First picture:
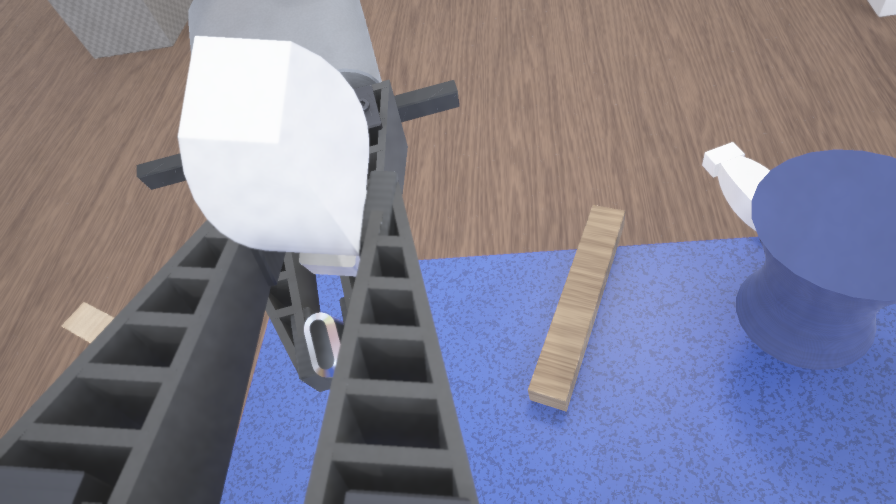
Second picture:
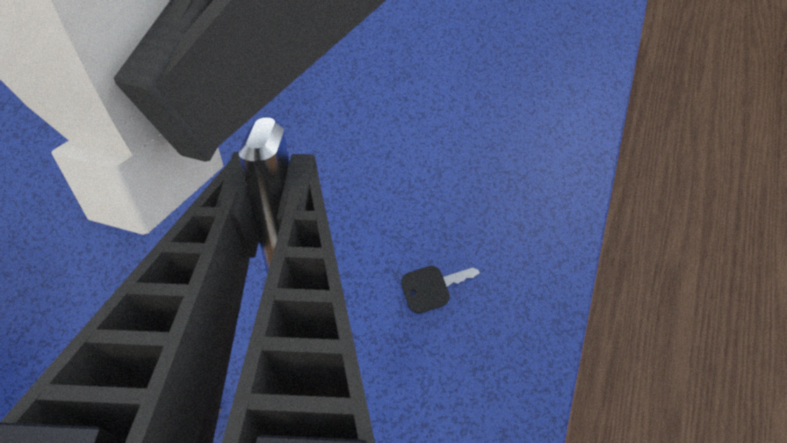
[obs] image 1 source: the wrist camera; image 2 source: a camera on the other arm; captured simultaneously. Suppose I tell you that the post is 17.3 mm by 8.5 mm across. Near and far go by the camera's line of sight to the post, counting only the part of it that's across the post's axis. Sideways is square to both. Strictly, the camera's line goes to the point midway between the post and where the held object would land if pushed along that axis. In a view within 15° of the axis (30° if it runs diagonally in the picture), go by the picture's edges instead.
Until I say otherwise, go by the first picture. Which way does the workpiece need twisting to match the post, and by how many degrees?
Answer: Counterclockwise, 20°

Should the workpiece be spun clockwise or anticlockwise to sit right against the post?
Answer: anticlockwise

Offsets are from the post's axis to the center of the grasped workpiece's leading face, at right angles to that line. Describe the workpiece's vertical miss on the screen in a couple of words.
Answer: Too far up

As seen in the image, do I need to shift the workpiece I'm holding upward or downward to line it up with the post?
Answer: downward

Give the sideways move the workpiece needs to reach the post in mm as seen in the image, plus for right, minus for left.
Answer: -5 mm

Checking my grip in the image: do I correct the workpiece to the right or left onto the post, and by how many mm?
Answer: Left, 5 mm

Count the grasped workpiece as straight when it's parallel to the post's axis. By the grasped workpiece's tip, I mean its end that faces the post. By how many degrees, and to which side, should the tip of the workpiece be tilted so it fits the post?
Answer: 2° to the right

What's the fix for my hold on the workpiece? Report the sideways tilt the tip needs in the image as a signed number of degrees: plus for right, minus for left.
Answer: 2°
